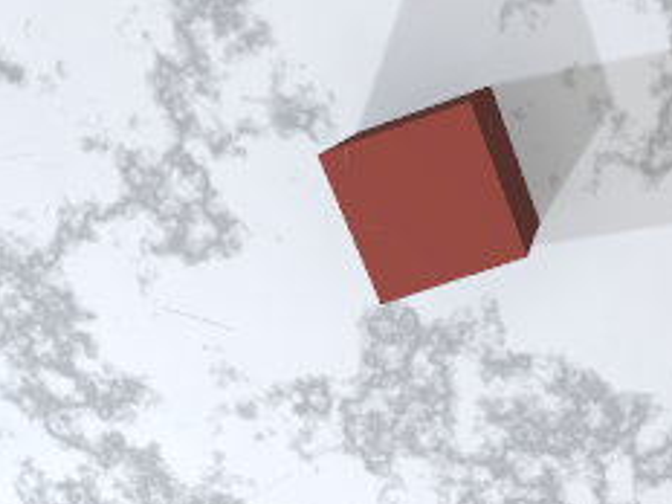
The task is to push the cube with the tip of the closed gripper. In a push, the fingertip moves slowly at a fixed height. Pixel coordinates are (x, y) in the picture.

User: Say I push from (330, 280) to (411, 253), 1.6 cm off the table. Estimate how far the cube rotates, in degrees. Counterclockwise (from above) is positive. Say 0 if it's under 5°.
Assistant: 17

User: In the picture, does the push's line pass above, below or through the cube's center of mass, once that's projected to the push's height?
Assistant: Below it

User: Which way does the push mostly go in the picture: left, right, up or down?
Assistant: right
